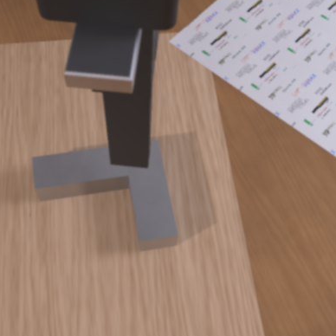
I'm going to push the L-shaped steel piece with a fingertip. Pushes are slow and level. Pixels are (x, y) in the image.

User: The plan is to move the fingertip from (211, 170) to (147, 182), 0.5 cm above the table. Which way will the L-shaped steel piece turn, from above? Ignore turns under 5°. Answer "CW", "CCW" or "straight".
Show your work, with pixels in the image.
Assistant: In the image, it goes mostly left.
The center of mass is at (117, 184).
The push's line passes through the center of mass.
Pushing left, through the center of mass, slides it with almost no turn.
Answer: straight
